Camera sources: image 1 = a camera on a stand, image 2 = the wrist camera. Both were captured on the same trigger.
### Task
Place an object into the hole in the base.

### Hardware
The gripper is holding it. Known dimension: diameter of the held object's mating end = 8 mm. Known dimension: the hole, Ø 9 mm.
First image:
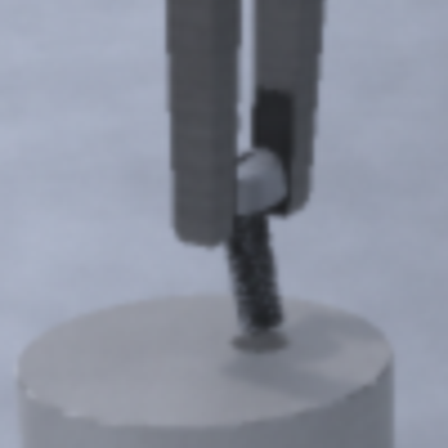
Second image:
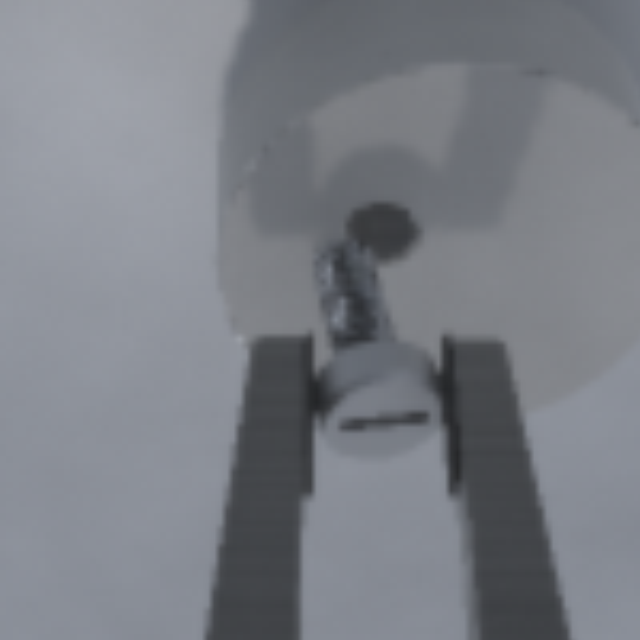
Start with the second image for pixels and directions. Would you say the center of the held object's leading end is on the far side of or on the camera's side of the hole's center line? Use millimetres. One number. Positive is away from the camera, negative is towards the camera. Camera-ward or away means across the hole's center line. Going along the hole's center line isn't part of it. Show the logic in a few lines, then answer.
The second image: tip at (341, 260), hole at (381, 234)
The first image: tip at (261, 323), hole at (262, 341)
Let g be the gap along the axis, d the offset away from the second image's camera, and s the offset to the right in the second image
s ≈ -5.4 mm
In the second image it looks 2.6 mm out along the axis: 0.61 g + 0.79 d + 0.02 s = 2.6
In the first image it looks 3.1 mm out along the axis: 0.94 g + 0.15 d - 0.31 s = 3.1
Solving: g = 1.1 mm, d = 2.6 mm
=> 2.6
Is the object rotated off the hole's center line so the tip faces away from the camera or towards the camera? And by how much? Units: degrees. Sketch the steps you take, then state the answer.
If it were straight, the object would be seen about 38° from end-on
It's seen about 44° from end-on
Its rear end leans 44 - 38 = 6° away from the camera, so its tip points towards the camera
=> 6° towards
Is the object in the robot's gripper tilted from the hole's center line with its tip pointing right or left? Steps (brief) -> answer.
Tip at (341, 260)
20 mm back along its center line: (371, 372)
If it were straight, that would be at (351, 364)
The difference has a component of 19.1 px right
At about 8.5 px/mm, that's 19.1 / 8.5 = 2.2 mm
Its rear end leans asin(2.2 / 20) = 6° that way, so its tip points left
=> left
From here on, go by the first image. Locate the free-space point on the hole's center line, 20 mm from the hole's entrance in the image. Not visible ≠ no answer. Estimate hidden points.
(257, 224)
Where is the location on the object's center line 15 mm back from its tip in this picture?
(247, 239)
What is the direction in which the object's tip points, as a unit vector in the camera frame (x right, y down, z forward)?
[0.19, 0.86, 0.48]
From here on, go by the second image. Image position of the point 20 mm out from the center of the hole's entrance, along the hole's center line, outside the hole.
(394, 337)
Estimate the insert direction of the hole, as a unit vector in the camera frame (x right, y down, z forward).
[-0.07, -0.68, 0.73]
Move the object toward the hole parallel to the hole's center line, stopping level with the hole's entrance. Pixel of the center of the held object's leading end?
(341, 255)
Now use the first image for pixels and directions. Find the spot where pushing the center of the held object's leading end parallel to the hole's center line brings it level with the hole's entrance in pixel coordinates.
(262, 329)
